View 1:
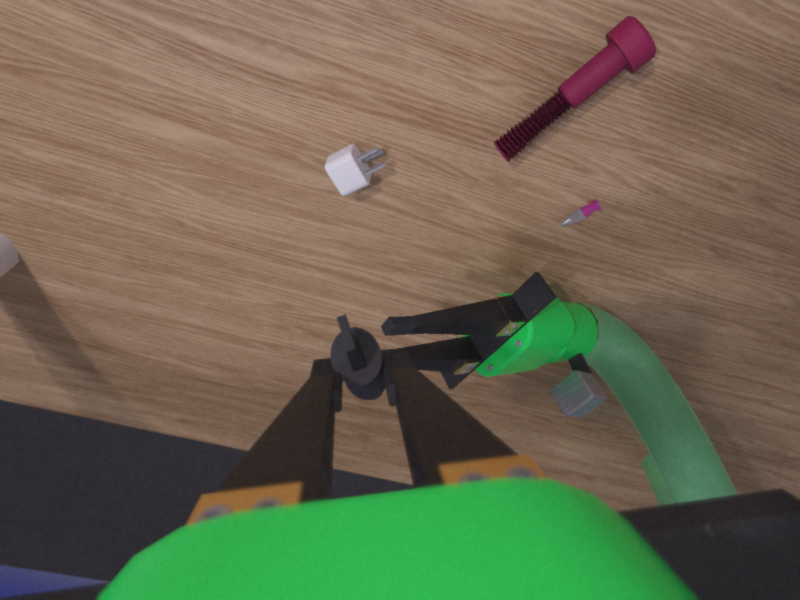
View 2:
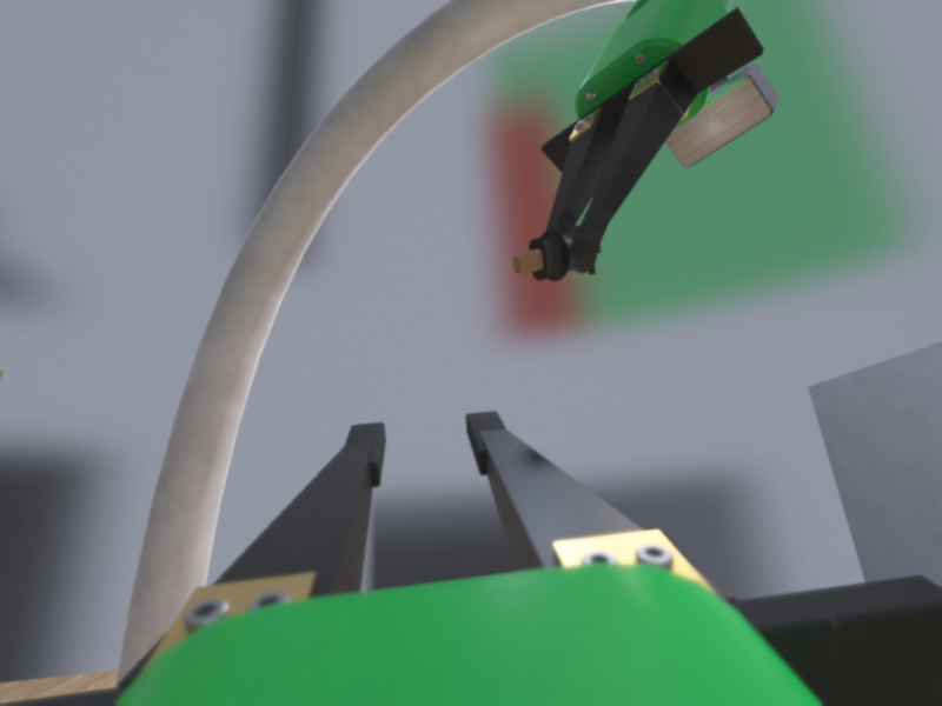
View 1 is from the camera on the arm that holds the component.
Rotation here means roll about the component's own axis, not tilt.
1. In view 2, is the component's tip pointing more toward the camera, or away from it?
toward

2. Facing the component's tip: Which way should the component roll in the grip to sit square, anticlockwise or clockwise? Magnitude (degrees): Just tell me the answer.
anticlockwise, 13°

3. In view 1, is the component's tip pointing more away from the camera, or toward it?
away
